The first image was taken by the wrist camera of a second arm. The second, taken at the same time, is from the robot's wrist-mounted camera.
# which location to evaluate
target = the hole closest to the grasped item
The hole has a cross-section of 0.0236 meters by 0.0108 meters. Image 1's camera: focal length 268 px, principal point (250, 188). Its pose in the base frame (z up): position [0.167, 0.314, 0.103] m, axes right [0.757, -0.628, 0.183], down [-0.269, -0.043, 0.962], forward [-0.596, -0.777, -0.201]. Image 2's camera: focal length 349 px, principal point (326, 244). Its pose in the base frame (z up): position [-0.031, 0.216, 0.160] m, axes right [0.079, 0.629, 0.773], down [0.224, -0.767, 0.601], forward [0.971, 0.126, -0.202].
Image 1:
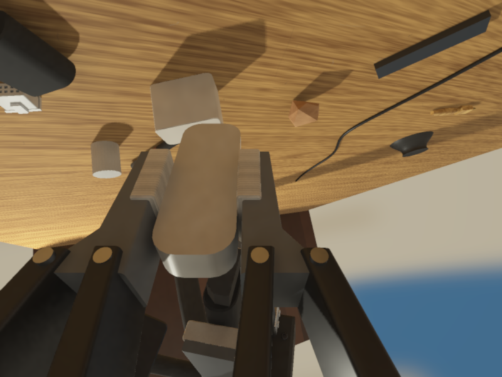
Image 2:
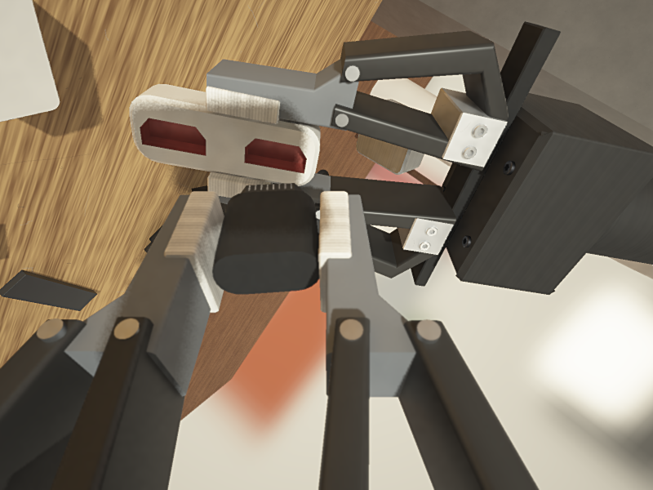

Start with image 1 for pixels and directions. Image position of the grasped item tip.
(224, 268)
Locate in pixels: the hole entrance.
(204, 239)
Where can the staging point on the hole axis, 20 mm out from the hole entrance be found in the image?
(209, 265)
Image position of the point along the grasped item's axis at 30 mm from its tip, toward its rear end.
(227, 303)
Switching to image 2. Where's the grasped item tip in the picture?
(272, 196)
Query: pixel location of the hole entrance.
(276, 155)
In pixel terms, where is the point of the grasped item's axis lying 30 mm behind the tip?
(269, 252)
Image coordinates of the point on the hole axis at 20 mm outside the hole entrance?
(268, 181)
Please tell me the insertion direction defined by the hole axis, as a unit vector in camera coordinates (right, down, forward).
[0.01, -0.63, 0.78]
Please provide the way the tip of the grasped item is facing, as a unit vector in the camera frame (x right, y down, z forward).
[-0.09, -0.63, 0.77]
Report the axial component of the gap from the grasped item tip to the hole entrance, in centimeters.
1.95 cm
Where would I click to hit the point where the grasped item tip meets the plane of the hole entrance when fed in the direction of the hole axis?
(278, 171)
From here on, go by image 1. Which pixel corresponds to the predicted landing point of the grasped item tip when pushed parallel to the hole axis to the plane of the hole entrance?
(220, 242)
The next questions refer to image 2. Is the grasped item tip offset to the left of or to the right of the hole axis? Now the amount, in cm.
Right, 0.24 cm
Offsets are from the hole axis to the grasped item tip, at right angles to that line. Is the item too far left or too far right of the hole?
right
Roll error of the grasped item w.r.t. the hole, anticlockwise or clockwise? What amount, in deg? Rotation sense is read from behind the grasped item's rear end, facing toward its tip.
Anticlockwise, 11°
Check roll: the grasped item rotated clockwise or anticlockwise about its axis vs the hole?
Anticlockwise
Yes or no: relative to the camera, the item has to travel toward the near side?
Yes
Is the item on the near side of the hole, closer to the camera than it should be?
No
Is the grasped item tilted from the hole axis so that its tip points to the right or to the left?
Left
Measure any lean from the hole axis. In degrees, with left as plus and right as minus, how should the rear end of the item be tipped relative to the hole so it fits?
+5°
